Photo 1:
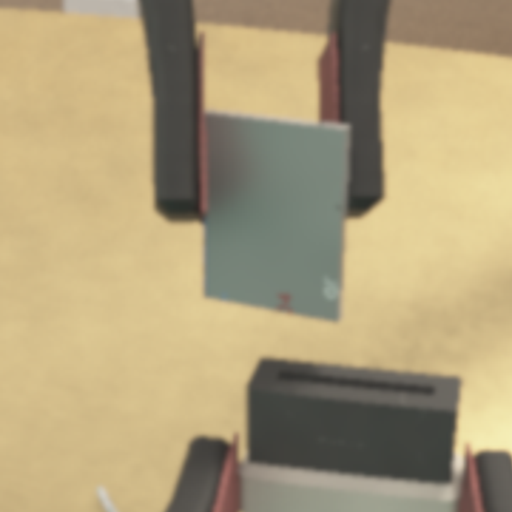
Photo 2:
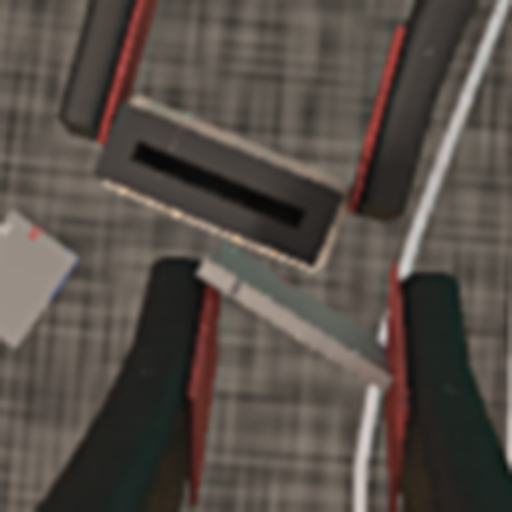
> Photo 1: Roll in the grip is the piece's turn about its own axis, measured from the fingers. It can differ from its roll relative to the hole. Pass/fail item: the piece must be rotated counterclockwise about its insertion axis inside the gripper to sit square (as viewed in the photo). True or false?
True
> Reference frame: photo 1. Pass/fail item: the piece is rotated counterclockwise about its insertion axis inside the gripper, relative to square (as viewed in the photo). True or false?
False
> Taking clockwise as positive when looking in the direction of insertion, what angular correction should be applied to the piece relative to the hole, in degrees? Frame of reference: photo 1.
-11°
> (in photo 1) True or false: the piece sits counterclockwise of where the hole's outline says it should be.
False.
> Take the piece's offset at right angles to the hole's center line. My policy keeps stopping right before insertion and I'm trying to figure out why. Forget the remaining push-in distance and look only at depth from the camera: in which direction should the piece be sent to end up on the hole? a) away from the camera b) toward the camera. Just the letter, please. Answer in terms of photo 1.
b
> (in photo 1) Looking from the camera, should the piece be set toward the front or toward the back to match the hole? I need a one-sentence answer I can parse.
It should be set toward the front.
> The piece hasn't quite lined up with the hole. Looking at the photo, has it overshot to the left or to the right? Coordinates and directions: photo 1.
It has overshot to the left.
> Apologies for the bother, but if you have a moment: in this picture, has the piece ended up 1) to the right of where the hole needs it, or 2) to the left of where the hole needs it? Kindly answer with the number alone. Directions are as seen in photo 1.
2
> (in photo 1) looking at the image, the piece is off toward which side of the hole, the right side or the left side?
the left side
